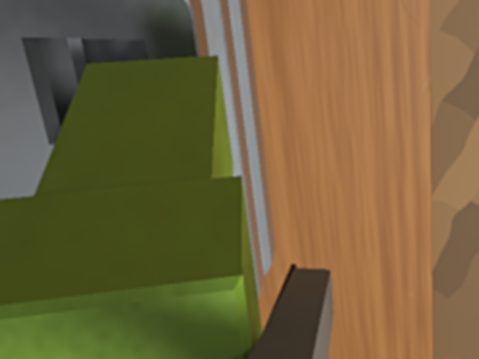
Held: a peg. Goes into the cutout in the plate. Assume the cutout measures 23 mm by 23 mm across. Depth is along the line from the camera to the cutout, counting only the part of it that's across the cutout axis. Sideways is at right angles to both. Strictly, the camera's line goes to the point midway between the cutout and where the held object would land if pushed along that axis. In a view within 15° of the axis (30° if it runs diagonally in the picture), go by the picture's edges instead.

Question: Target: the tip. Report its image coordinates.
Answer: (163, 115)
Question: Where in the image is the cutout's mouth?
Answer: (95, 94)
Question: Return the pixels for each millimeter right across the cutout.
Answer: 5.6
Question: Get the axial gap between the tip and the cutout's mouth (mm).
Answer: 10.4
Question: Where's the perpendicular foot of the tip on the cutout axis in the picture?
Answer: (72, 117)
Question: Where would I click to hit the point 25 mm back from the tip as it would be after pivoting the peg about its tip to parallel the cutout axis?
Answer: (112, 184)
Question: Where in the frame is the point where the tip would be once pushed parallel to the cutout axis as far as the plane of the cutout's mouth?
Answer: (181, 91)
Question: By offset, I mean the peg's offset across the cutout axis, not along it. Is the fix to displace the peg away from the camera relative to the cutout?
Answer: Yes
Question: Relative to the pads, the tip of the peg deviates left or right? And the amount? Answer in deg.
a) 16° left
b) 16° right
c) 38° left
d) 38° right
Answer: a
